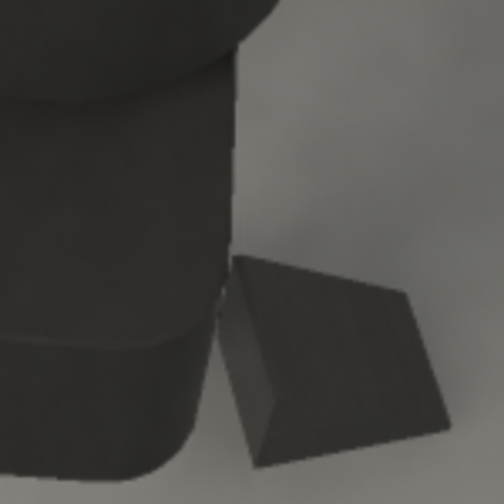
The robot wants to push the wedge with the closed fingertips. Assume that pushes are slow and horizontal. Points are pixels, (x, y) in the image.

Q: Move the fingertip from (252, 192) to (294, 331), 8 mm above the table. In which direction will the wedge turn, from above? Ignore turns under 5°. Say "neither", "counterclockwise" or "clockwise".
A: neither
